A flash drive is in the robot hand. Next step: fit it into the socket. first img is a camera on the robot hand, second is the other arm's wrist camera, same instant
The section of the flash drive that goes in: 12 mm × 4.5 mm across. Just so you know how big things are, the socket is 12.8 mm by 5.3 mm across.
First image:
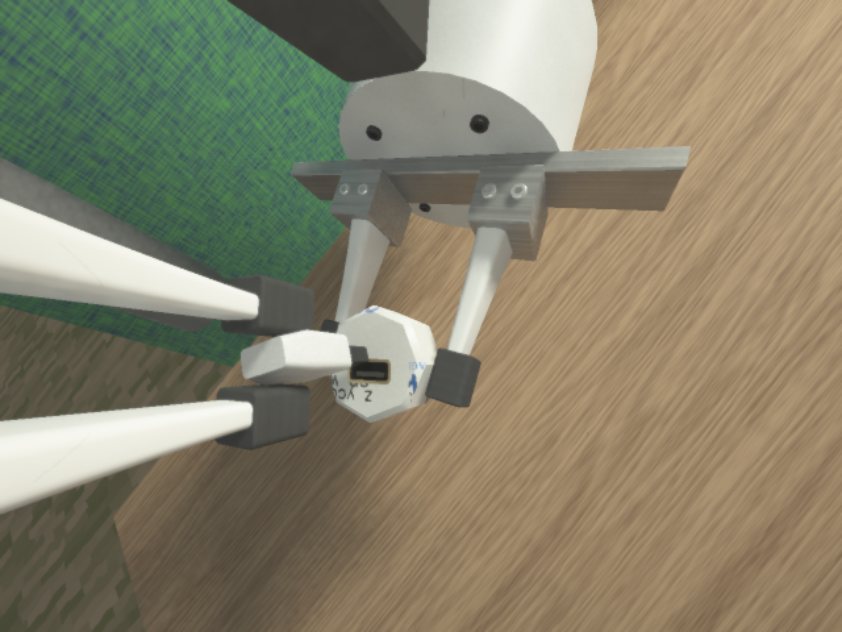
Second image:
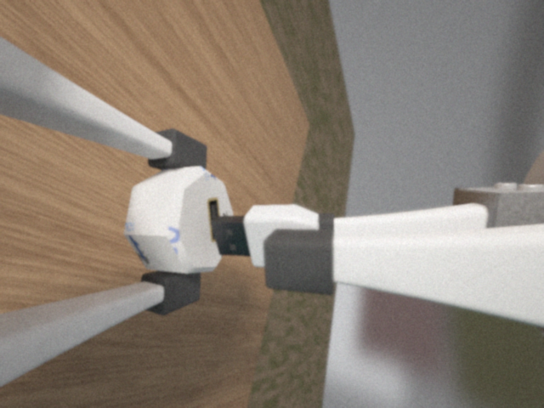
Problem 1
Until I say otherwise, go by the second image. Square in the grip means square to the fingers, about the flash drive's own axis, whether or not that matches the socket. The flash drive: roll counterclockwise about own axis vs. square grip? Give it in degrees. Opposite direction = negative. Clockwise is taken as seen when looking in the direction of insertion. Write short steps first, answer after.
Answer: Across its tip, its midline runs from (213, 218) to (222, 251)
Square in the fingers, that would run from (215, 216) to (219, 253)
So it's rolled about 15° counterclockwise
So: +15

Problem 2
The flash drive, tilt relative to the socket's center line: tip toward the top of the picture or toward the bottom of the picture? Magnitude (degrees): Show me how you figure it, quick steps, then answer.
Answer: Tip at (217, 235)
10 mm back along its center line: (247, 236)
If it were straight, that would be at (247, 236)
The difference has a component of 0.2 px toward the top of the picture
At about 3.34 px/mm, that's 0.2 / 3.34 = 0.1 mm
Its tail end leans asin(0.1 / 10) = 1° that way, so its tip points toward the bottom of the picture
So: down, 1°

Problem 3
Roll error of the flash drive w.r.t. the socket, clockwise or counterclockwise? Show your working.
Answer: Across its tip, its midline runs from (213, 218) to (222, 251)
Matched to the socket, that would run from (215, 216) to (219, 253)
So it's rolled about 15° counterclockwise
So: counterclockwise

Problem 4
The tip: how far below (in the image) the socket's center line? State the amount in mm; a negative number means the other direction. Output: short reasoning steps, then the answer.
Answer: Tip at (217, 235), socket at (214, 219)
Gap along the axis ≈ 2.5 mm
Pushed straight in, it lands at (210, 235)
Its miss has a component of 15.9 px toward the bottom of the picture
Scale that way ≈ 3.09 px/mm
Offset = 15.9 / 3.09 = 5.1 mm
So: +5.1

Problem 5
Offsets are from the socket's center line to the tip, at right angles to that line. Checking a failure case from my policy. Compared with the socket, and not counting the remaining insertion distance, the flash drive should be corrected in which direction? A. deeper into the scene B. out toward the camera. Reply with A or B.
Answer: A
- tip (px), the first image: (351, 359)
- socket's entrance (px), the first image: (368, 371)
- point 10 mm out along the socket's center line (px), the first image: (347, 371)
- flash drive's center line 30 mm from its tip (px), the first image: (265, 358)
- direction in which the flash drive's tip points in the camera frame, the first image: [0.42, 0.07, 0.91]
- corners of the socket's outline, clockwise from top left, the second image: (208, 201), (217, 199), (220, 236), (212, 240)
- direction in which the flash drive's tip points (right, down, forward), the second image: [-0.95, 0.00, 0.31]
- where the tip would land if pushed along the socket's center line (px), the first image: (356, 359)
